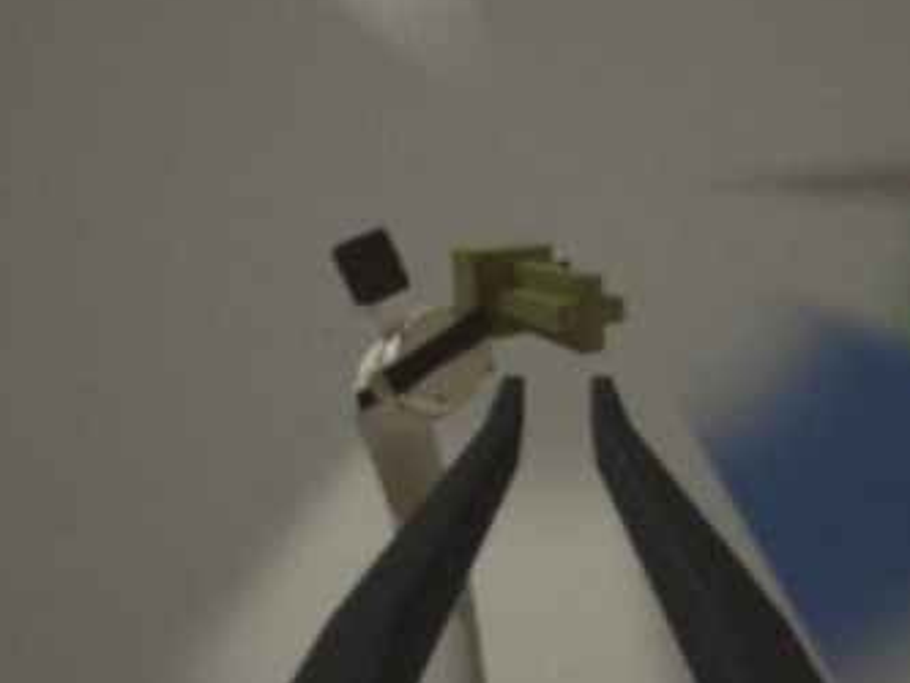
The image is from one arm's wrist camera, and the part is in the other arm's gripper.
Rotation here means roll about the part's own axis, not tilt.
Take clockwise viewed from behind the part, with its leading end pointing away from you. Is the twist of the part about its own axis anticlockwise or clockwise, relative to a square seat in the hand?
Anticlockwise

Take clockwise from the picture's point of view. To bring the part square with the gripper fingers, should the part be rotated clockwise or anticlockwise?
Anticlockwise

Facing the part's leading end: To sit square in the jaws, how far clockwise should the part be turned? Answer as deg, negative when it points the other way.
-16
